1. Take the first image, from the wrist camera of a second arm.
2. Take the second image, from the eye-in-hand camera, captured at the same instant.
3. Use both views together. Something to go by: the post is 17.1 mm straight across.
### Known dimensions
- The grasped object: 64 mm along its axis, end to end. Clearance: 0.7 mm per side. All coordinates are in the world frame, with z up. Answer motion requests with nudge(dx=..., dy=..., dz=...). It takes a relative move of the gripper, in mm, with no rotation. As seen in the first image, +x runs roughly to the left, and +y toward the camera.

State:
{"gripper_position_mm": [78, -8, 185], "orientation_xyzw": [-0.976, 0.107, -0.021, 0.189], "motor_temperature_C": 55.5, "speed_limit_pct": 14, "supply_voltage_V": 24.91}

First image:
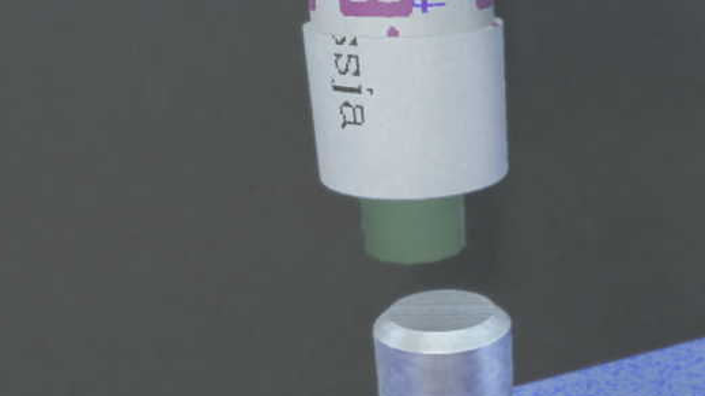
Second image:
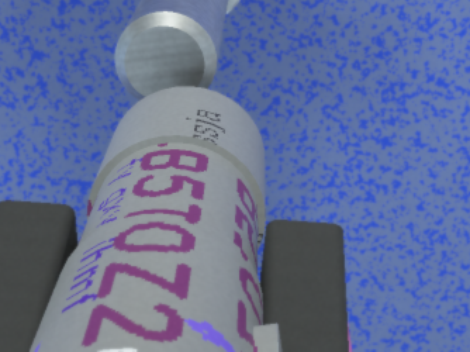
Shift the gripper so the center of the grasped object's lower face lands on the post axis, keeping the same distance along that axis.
nudge(dx=-3, dy=11, dz=0)
